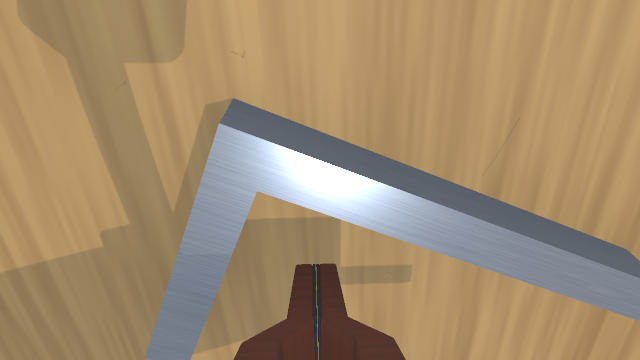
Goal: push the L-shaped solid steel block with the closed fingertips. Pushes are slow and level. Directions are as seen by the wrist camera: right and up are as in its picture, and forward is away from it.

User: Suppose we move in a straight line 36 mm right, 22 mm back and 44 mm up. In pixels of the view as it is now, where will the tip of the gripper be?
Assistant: (439, 156)

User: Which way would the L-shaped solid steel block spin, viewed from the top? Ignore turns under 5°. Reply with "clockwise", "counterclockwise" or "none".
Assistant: none

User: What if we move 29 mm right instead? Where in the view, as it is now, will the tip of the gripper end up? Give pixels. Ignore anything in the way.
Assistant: (401, 289)

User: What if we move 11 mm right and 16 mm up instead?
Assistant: (347, 242)
